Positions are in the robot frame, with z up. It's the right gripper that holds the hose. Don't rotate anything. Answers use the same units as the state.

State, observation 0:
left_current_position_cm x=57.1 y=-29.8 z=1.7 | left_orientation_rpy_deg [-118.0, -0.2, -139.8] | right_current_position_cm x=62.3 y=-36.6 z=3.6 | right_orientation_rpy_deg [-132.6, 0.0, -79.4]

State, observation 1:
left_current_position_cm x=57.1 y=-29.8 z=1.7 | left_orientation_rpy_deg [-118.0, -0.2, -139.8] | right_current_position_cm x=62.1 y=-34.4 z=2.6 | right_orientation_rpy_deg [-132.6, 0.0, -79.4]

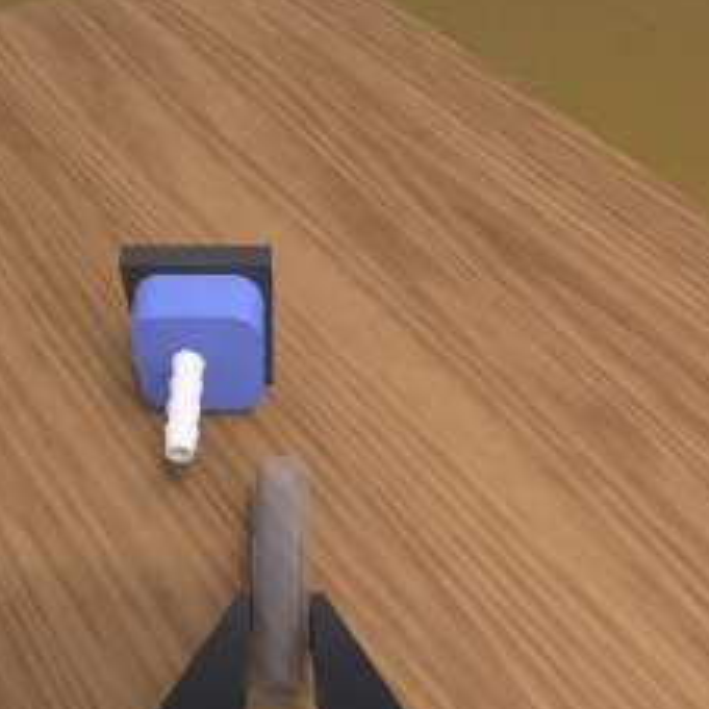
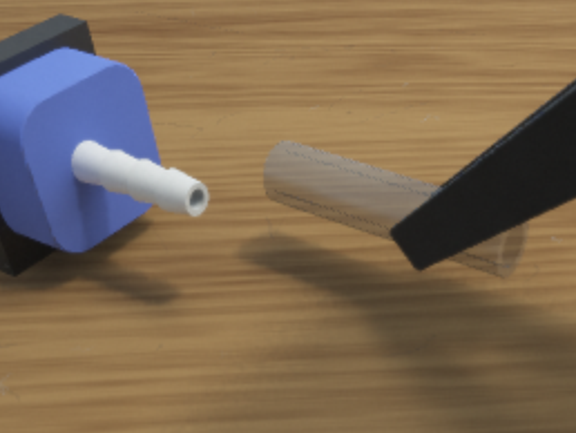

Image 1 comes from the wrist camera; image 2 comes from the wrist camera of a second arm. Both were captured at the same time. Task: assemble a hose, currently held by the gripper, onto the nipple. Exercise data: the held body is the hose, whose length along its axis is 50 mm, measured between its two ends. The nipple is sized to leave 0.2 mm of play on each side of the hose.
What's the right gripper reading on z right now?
2.6 cm
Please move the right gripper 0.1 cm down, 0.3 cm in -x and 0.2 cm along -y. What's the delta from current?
x=-0.3 y=-0.2 z=-0.1
